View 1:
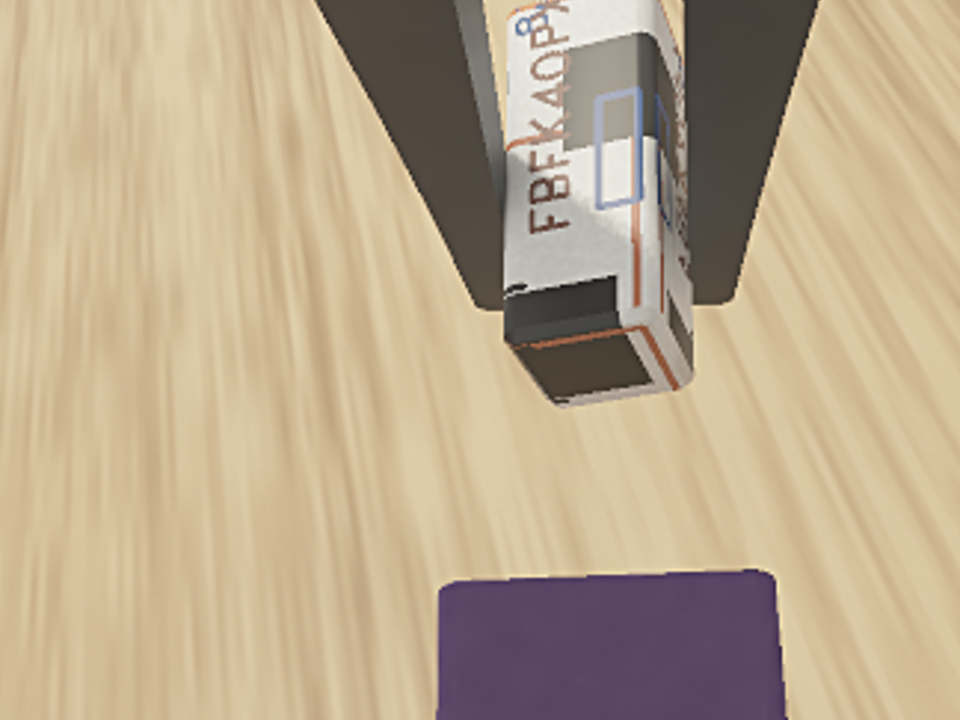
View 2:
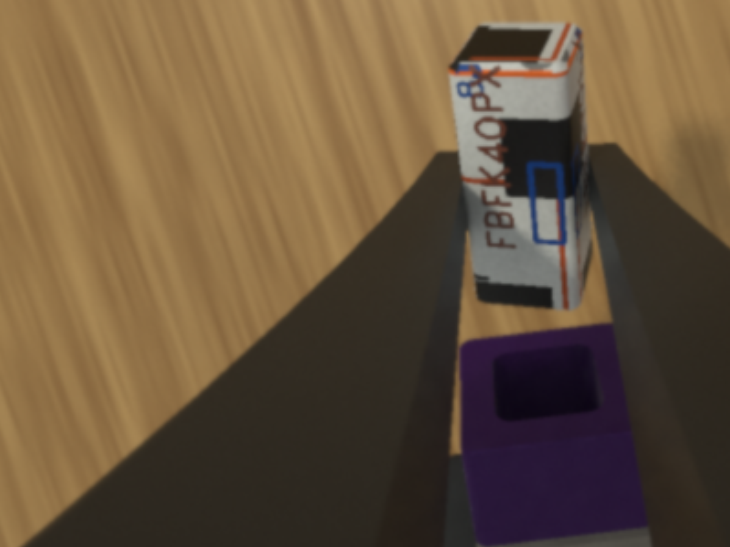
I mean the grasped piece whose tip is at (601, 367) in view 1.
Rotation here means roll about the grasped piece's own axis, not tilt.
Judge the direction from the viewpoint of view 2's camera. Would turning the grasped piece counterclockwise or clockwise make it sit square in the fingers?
Counterclockwise
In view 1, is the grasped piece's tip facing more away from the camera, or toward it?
Toward
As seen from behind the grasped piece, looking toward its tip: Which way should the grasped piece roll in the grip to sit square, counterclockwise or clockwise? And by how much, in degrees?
13° counterclockwise
